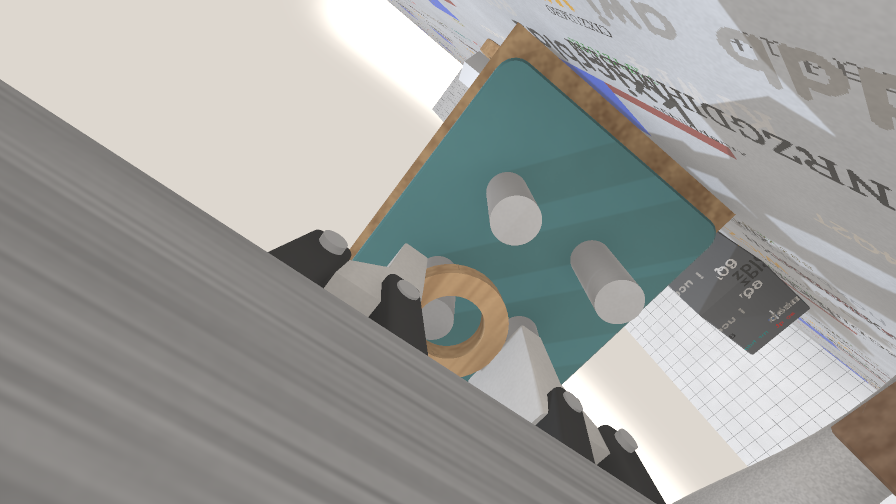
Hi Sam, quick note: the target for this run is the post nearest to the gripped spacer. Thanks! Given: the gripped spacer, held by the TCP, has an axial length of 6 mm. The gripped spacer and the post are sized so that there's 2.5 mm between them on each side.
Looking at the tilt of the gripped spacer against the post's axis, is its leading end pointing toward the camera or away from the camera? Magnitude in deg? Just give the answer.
2° away
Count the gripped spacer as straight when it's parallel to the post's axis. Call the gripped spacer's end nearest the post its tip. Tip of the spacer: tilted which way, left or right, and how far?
7° to the left
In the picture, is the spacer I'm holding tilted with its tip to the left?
Yes
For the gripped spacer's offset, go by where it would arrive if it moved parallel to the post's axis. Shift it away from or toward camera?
Away
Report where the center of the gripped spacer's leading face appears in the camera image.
(447, 316)
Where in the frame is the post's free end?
(430, 319)
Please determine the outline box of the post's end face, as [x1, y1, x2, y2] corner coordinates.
[406, 298, 453, 339]
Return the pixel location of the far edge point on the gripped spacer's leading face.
(440, 364)
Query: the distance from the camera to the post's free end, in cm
12.0 cm
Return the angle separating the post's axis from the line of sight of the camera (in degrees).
29
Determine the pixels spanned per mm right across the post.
3.8
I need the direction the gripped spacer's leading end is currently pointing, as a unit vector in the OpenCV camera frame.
[-0.08, -0.34, 0.94]
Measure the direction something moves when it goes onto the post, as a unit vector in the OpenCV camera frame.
[0.05, -0.35, 0.94]
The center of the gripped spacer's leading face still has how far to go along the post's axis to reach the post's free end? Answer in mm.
2.0 mm
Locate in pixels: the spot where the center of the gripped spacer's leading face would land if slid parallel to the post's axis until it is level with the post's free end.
(448, 312)
